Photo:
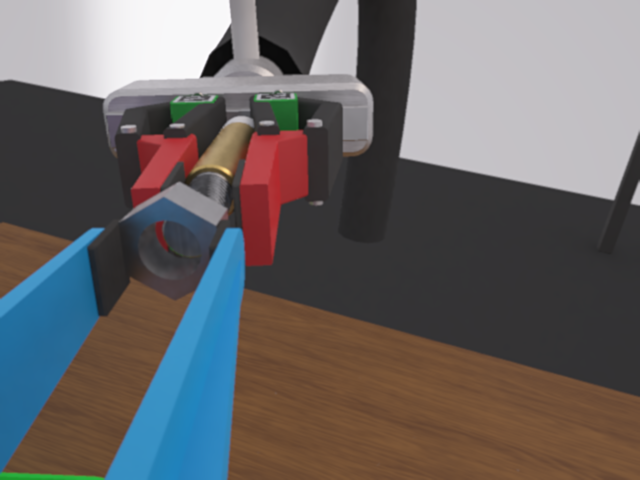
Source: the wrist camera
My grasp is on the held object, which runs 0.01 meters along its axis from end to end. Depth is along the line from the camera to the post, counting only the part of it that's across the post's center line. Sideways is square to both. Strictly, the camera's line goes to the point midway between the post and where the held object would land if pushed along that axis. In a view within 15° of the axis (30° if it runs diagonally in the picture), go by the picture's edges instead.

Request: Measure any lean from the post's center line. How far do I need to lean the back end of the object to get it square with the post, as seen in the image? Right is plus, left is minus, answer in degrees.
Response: 4°
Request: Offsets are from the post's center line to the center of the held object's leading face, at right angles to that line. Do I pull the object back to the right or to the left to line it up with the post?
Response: right
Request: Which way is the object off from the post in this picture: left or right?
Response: left
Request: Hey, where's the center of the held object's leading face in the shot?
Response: (184, 232)
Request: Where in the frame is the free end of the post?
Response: (189, 233)
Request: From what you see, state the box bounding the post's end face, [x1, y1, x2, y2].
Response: [162, 208, 216, 257]
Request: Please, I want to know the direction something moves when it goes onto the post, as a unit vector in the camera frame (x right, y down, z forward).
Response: [0.00, -0.40, 0.92]
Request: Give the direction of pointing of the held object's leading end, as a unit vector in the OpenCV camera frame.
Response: [0.08, -0.39, 0.92]
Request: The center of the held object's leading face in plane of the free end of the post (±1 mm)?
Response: Yes
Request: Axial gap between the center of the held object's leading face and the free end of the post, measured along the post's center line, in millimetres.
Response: 0.9 mm
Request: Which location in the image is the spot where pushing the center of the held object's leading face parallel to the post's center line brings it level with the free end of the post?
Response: (185, 230)
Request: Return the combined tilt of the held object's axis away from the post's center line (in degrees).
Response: 4°
